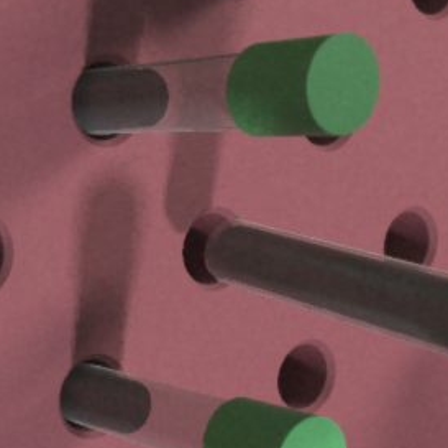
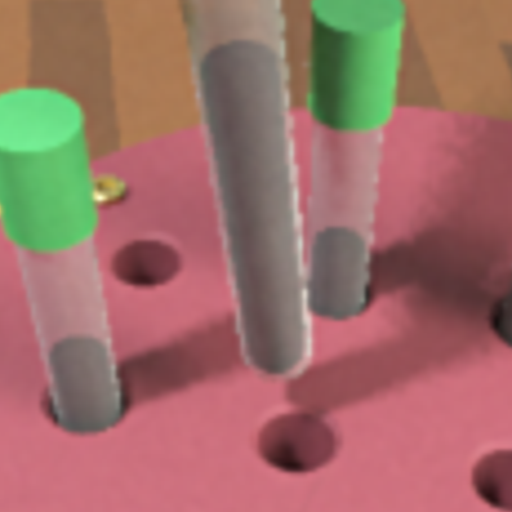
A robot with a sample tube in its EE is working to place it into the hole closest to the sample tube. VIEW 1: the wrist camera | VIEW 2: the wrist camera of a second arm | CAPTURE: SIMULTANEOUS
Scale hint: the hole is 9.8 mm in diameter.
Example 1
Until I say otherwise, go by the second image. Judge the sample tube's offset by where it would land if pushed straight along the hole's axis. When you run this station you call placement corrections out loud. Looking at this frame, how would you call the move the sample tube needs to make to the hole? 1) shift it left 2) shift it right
2

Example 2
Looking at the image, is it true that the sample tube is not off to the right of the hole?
Yes

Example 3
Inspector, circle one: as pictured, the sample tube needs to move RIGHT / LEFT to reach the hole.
Right

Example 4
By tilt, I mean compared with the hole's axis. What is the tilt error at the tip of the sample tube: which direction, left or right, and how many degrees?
Right, 5.8°

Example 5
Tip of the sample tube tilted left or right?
Right

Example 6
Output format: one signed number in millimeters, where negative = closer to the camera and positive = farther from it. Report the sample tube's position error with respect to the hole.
5.0

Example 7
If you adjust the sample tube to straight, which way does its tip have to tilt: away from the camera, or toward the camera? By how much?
Toward the camera, 4.7 degrees

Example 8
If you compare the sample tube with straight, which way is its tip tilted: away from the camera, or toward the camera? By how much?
Away from the camera, 4.7 degrees

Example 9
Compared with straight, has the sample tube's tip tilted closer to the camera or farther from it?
Farther from the camera.
